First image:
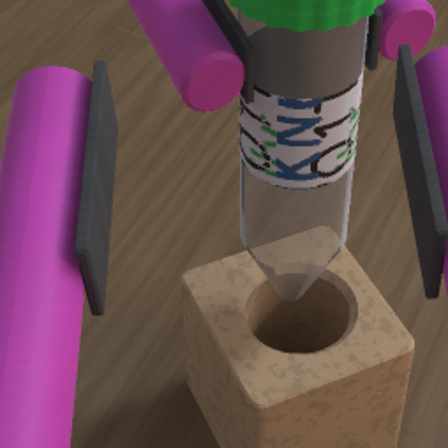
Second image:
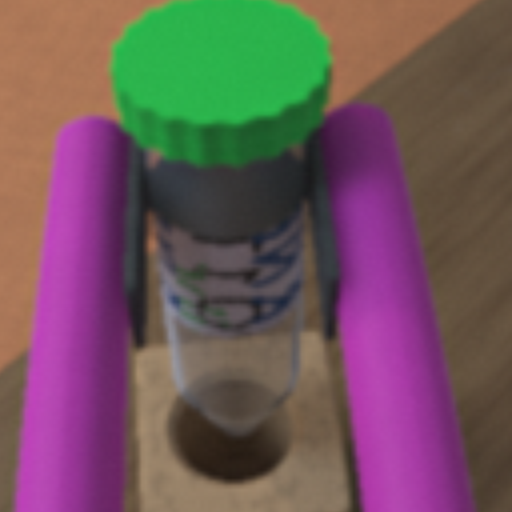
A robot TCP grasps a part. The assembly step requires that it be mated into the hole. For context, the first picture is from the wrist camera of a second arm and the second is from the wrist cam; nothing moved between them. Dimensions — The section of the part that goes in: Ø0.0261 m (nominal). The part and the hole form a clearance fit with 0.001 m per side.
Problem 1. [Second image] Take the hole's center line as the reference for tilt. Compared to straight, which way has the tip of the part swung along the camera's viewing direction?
Toward the camera

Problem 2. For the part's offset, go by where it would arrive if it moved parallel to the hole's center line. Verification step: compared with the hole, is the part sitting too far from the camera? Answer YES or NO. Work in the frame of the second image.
NO

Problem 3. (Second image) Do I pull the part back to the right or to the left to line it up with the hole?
left

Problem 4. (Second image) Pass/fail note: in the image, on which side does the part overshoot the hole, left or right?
Right
